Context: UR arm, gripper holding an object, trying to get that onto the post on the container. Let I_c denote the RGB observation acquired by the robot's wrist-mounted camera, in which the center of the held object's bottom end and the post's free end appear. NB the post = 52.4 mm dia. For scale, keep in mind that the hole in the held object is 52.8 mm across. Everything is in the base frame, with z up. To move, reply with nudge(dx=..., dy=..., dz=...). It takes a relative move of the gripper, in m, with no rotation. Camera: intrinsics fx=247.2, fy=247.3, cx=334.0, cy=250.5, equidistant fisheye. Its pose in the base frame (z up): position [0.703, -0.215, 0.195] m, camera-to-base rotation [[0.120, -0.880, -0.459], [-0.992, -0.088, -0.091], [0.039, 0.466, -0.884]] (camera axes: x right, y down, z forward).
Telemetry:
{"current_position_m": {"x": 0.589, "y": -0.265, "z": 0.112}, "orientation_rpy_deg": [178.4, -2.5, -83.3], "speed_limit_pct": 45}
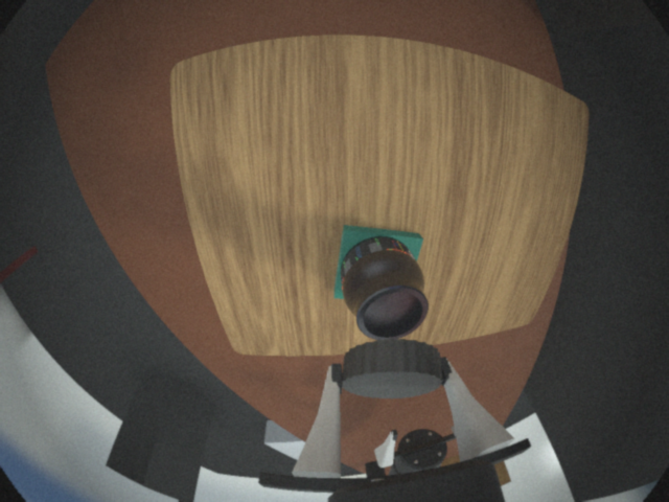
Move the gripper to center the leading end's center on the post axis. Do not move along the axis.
nudge(dx=0.002, dy=-0.009, dz=0.000)
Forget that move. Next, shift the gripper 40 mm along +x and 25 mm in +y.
nudge(dx=0.040, dy=0.025, dz=0.000)
